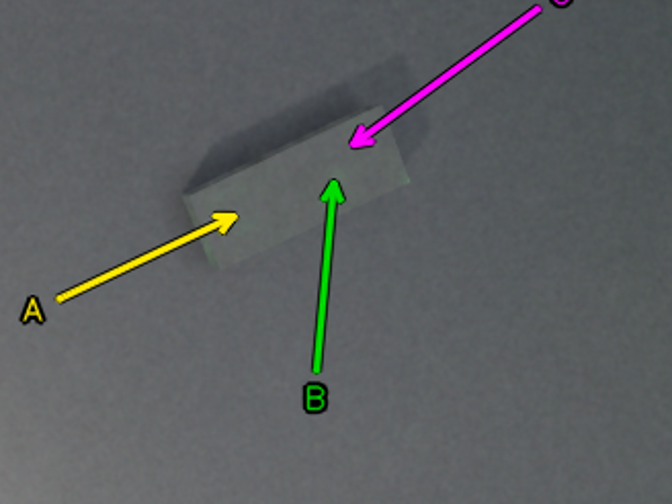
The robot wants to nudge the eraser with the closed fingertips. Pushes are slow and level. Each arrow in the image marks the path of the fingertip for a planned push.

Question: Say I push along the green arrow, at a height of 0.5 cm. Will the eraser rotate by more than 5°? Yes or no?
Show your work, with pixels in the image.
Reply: The push goes from (316, 370) to (334, 183).
In the image, it goes mostly up.
The center of mass is at (293, 188).
The push's line passes right of the center of mass.
Pushing up, right of the center of mass, turns it counterclockwise.
Answer: Yes
